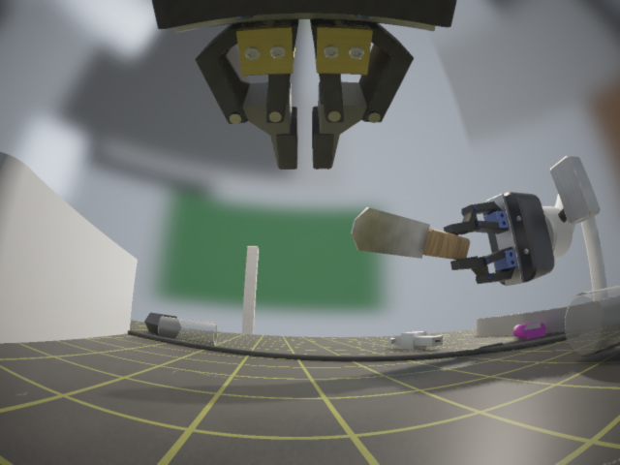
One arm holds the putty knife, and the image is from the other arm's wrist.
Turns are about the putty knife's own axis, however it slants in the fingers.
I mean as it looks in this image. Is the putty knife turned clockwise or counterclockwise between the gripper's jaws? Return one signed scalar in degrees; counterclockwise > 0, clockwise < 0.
-26.6

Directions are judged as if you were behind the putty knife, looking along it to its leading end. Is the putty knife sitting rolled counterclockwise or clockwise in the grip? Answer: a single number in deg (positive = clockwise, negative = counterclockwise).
-26.6

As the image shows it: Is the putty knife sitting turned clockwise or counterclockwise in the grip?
clockwise
